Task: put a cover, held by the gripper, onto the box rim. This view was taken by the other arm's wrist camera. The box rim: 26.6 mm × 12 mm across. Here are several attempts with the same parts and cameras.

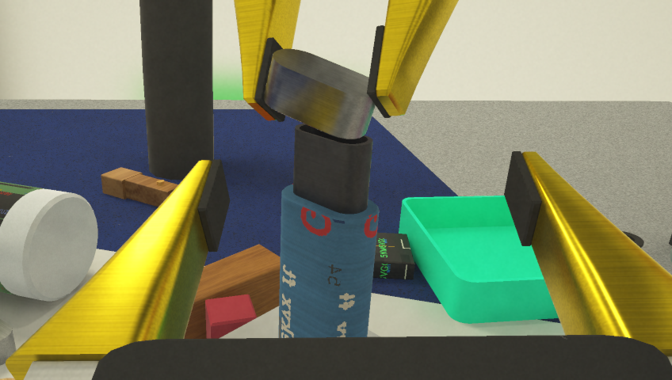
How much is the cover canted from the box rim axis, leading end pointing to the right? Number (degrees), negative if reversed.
-12
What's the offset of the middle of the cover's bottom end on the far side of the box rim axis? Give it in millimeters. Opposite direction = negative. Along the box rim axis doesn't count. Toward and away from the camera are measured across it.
-5.7
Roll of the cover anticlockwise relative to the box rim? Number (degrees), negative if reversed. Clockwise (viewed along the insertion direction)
21
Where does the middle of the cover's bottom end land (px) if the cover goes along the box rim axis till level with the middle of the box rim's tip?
[313, 137]

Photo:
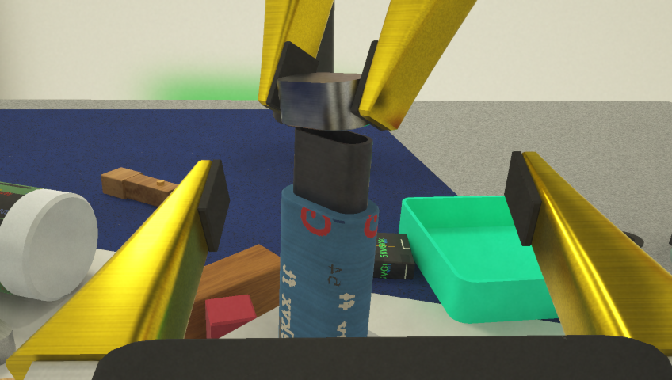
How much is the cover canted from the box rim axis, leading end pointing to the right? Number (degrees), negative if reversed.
9
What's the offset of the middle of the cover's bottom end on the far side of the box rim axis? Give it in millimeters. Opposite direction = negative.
-1.6
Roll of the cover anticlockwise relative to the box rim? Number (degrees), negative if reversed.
-6
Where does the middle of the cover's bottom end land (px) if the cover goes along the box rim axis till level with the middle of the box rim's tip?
[325, 134]

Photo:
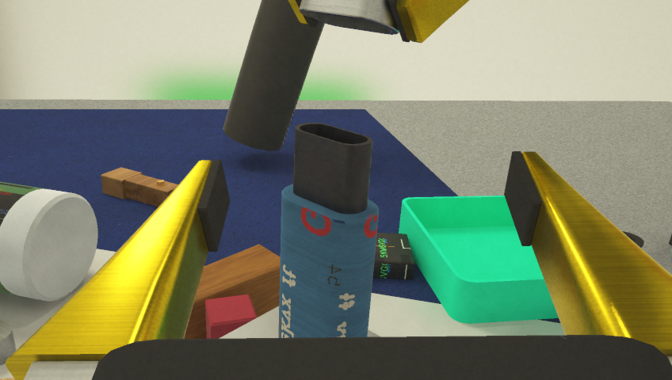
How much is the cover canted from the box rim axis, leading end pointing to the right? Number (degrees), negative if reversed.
-12
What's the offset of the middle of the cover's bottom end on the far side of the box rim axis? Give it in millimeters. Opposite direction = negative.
2.1
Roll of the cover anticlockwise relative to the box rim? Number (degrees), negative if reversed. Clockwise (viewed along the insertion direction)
3
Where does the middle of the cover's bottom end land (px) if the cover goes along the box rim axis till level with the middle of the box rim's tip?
[340, 131]

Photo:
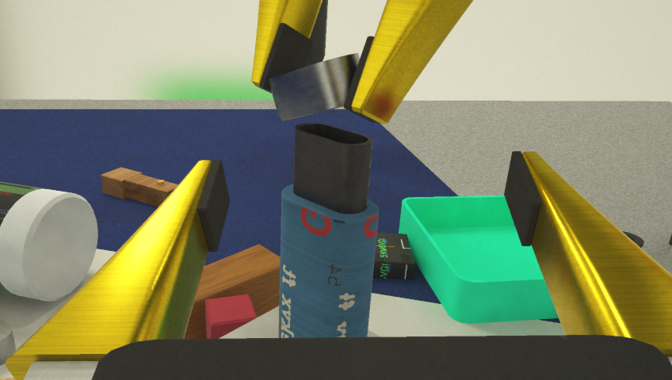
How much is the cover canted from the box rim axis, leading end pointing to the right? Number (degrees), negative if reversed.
18
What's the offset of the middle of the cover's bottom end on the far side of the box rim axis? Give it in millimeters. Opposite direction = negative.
2.4
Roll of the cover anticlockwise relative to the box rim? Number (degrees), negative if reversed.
0
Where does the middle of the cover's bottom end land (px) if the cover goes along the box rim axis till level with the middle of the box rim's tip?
[322, 130]

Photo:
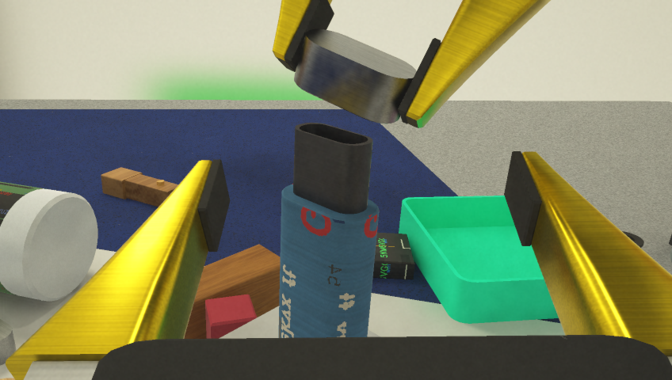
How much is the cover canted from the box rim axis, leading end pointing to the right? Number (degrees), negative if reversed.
-14
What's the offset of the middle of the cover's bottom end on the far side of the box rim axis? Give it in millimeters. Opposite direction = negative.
-9.7
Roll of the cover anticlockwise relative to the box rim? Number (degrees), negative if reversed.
19
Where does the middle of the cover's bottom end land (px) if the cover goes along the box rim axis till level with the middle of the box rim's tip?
[343, 143]

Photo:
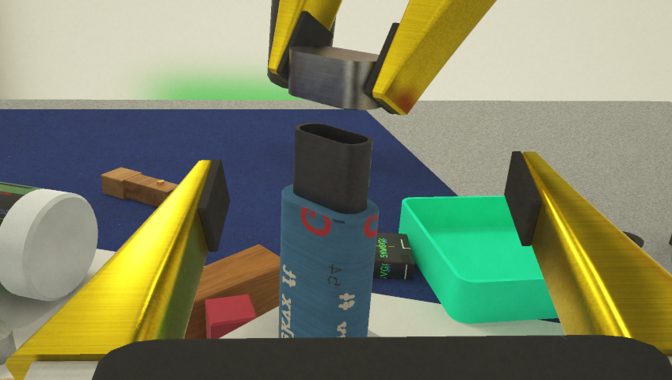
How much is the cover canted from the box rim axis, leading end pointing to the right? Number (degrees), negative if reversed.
0
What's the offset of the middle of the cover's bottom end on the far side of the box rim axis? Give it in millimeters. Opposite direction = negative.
0.0
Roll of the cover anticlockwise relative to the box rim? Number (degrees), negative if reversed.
0
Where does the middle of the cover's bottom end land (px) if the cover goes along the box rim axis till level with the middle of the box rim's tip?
[333, 133]

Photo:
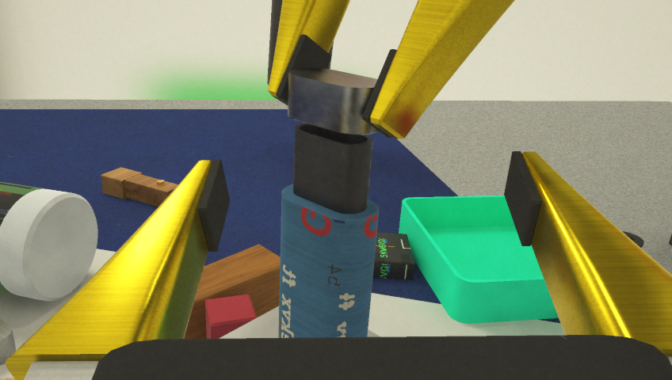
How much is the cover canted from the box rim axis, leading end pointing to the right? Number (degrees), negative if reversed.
0
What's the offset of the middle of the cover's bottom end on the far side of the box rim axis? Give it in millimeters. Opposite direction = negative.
0.0
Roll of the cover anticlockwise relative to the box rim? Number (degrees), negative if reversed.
0
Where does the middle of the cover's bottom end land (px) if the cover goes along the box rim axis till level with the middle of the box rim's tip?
[332, 133]

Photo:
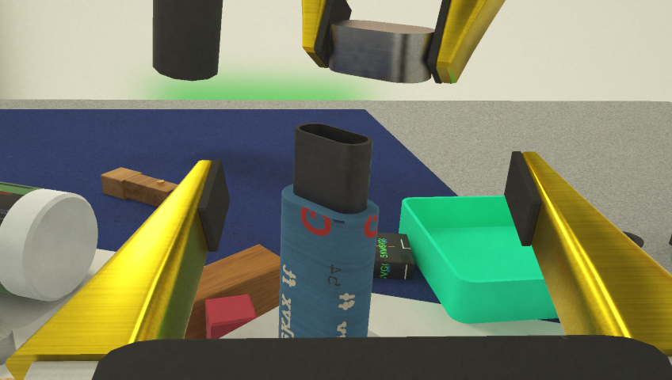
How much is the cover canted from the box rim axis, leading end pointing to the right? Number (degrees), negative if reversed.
1
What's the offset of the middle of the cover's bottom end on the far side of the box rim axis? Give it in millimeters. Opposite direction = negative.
2.7
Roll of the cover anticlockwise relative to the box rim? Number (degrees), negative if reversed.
7
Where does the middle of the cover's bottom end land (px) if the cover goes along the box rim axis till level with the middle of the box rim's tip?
[373, 133]
